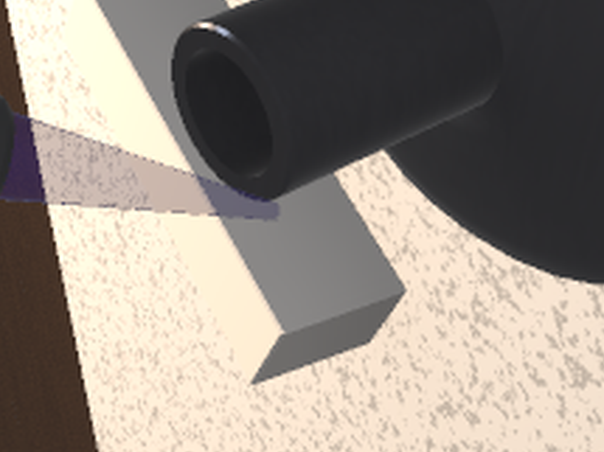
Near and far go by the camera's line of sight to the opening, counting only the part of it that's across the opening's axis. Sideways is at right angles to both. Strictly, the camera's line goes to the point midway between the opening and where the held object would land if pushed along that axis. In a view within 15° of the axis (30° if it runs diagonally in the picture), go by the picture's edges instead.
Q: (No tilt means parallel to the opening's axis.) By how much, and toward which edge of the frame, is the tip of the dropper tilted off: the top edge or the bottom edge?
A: 33° toward the bottom edge

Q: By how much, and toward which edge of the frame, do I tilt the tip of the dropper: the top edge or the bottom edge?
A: 33° toward the top edge

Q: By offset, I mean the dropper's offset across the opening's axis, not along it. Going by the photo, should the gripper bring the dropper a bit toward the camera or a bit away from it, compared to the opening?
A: A bit away from the camera, 10.1 mm.

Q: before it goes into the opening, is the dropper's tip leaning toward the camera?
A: yes

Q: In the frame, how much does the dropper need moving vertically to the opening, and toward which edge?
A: 10.8 mm, toward the top edge

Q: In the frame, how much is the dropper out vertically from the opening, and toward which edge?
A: 10.8 mm, toward the bottom edge

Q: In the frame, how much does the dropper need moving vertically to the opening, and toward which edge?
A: 10.8 mm, toward the top edge
